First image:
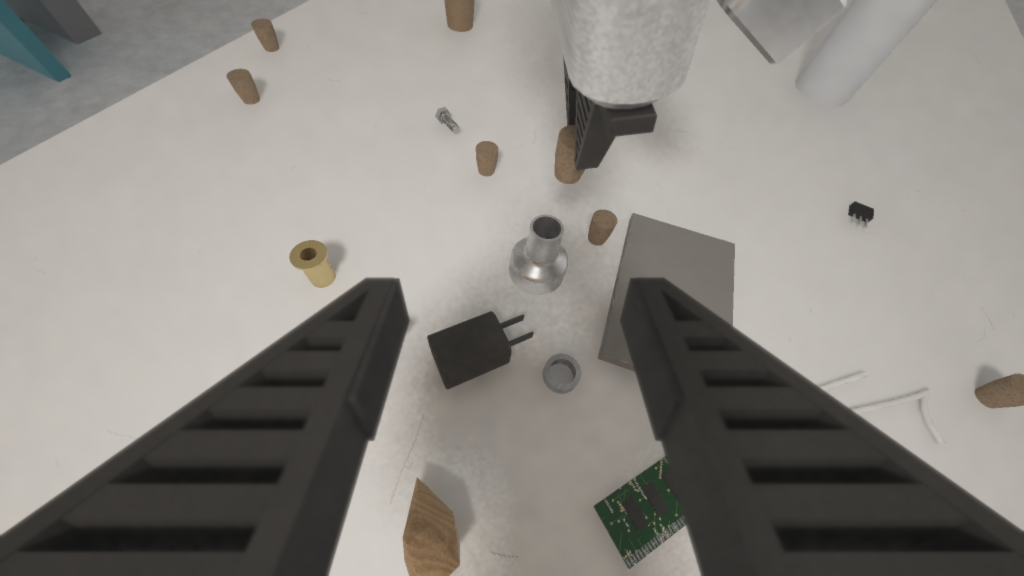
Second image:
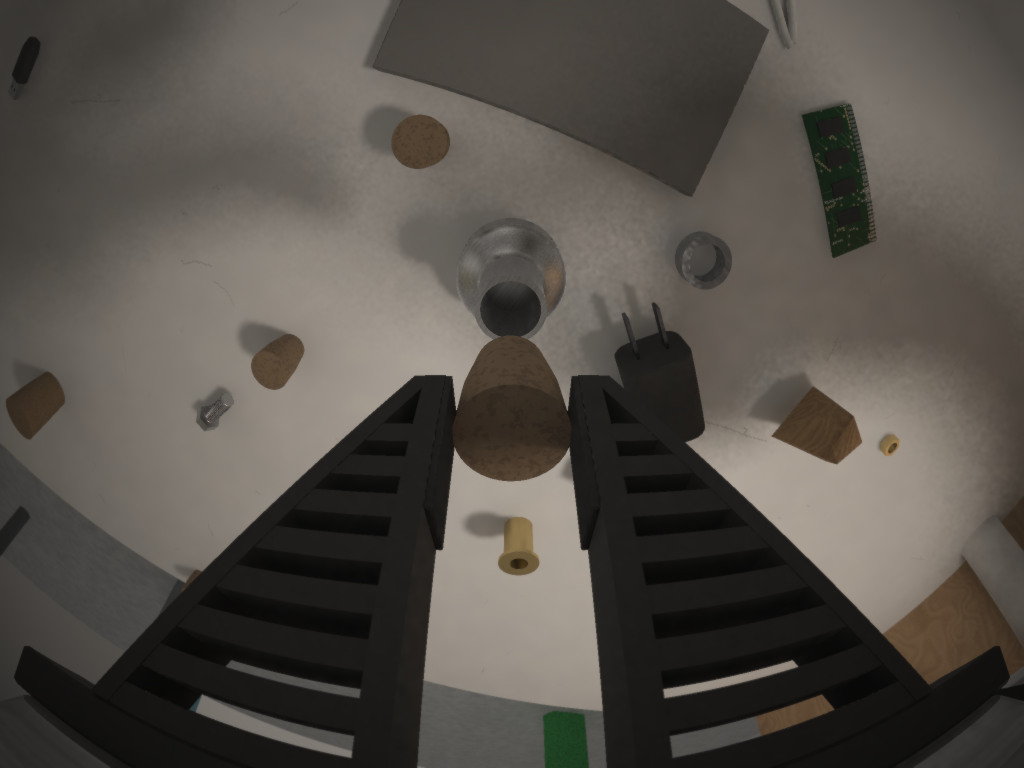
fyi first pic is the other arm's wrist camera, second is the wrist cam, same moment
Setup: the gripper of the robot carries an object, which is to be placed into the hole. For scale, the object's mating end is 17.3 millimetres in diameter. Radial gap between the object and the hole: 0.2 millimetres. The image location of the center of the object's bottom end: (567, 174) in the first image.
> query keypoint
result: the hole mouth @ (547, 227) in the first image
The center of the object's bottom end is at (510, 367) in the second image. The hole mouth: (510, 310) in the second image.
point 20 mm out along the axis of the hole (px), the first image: (552, 205)
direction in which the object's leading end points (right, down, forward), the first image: [-0.10, 0.50, 0.86]
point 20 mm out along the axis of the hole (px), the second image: (510, 338)
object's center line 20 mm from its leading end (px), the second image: (511, 425)
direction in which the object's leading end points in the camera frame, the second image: [-0.01, -0.49, 0.87]
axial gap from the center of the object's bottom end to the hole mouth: 43.0 mm
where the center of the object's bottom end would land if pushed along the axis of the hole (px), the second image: (510, 297)
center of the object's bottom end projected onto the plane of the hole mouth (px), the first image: (553, 227)
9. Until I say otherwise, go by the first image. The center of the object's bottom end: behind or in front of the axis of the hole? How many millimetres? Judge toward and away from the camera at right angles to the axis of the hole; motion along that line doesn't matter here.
behind, 1.1 mm
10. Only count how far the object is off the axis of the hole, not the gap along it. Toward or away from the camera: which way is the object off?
Away from the camera
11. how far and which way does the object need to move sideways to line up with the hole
3.7 mm left
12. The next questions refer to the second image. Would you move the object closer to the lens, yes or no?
No
